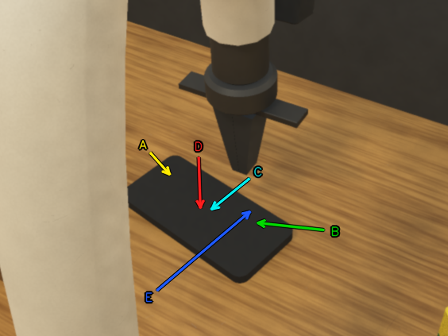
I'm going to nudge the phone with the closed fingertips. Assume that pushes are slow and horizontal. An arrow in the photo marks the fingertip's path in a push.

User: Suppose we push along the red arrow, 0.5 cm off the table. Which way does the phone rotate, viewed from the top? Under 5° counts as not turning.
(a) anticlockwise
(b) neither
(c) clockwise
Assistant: a
